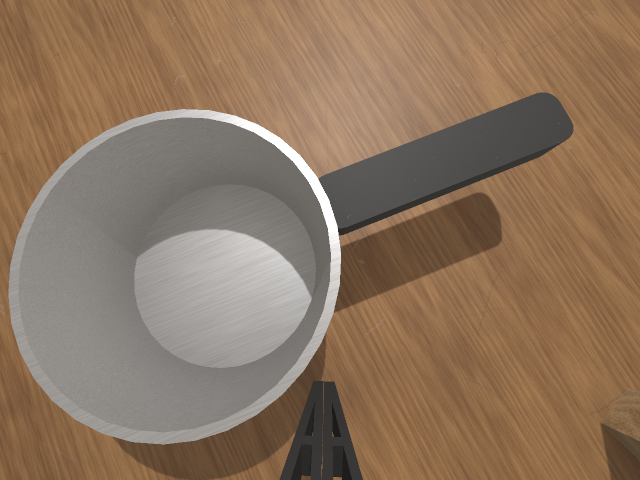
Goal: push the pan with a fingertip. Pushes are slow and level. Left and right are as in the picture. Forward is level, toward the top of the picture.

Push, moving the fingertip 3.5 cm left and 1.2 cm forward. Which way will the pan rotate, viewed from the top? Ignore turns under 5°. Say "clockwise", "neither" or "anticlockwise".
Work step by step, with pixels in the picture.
The push goes from (323, 391) to (239, 359).
In the picture, it goes mostly left.
The center of mass is at (225, 262). Projected to the push's height, it's at (218, 260).
The push's line passes below the center of mass.
Pushing left, below the center of mass, turns it clockwise.
Answer: clockwise
